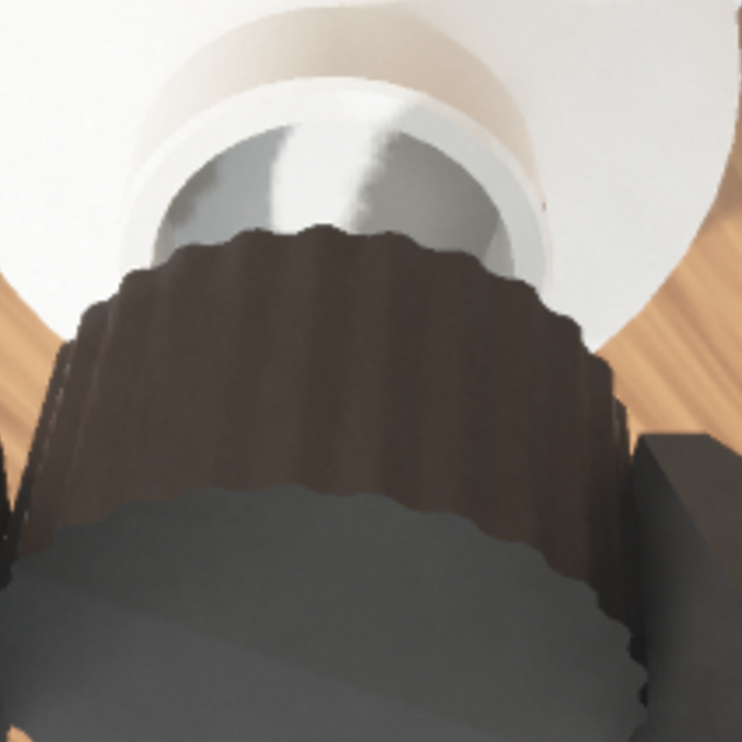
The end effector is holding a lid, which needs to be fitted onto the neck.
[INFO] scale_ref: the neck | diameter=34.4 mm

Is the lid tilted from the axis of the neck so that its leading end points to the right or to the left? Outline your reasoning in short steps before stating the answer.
Leading end at [334, 444]
20 mm back along its center line: [309, 694]
If it were straight, that would be at [332, 664]
The difference has a component of 23.2 px to the left
At about 16.78 px/mm, that's 23.2 / 16.78 = 1.4 mm
Its rear end leans asin(1.4 / 20) = 4° that way, so its leading end points to the right
=> Right
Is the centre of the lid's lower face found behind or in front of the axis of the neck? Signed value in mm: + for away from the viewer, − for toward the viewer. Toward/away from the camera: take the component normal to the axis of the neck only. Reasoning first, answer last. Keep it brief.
Leading end at [334, 444], neck at [332, 282]
Gap along the axis ≈ 17.1 mm
Pushed straight on, it lands at [336, 303]
Its miss has a component of 21.1 px away from the viewer
Scale that way ≈ 10.56 px/mm
Offset = 21.1 / 10.56 = 2.0 mm
=> 2.0
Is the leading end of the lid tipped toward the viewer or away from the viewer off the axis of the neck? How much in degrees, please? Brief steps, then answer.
Leading end at [334, 444]
20 mm back along its center line: [309, 694]
If it were straight, that would be at [332, 664]
The difference has a component of 34.2 px away from the viewer
At about 11.27 px/mm, that's 34.2 / 11.27 = 3.0 mm
Its rear end leans asin(3.0 / 20) = 9° that way, so its leading end points toward the viewer
=> 9° toward
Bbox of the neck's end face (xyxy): [120, 90, 544, 444]
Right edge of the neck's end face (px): [544, 284]
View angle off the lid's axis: 49°
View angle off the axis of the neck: 34°
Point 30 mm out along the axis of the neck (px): [327, 554]
